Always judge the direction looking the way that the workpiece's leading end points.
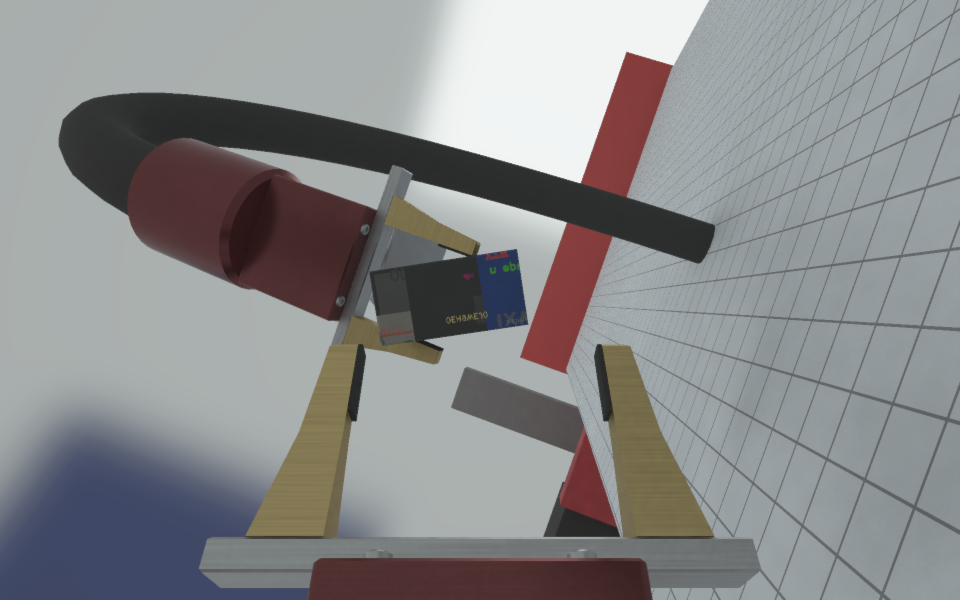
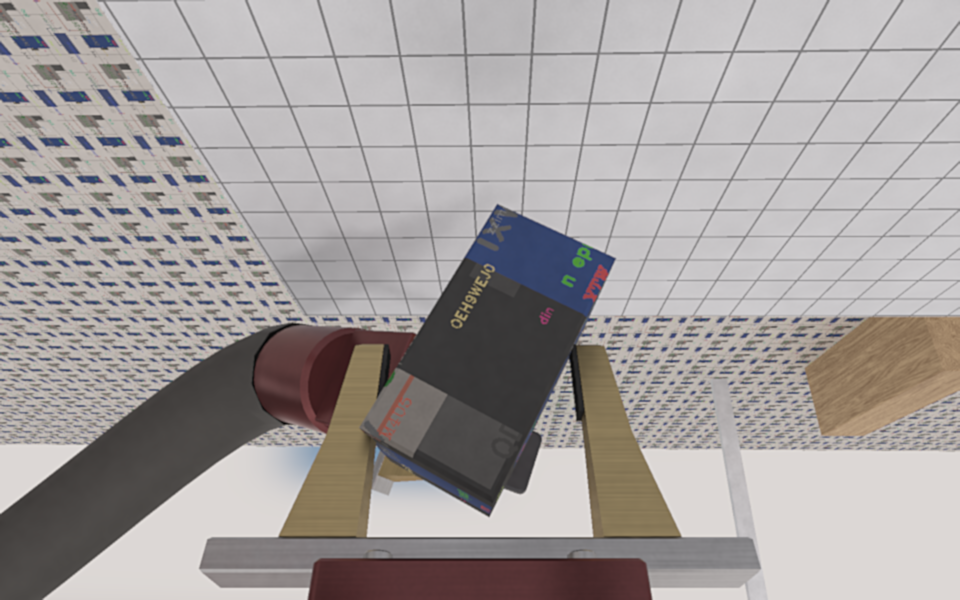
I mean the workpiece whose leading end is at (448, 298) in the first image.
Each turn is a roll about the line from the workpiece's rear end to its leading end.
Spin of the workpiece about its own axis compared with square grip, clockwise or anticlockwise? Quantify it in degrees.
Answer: 28.3 degrees clockwise
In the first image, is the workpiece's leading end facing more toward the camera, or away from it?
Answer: toward
